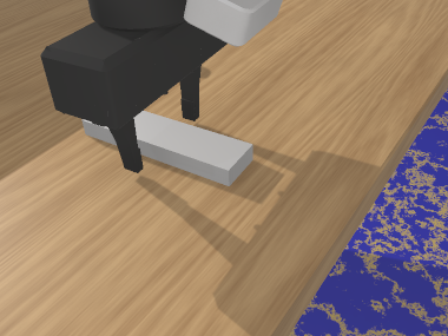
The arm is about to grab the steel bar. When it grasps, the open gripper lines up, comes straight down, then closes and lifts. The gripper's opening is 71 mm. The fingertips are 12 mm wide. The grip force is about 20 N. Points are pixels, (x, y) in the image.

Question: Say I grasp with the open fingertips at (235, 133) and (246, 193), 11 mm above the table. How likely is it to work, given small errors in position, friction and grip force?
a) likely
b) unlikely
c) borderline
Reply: b
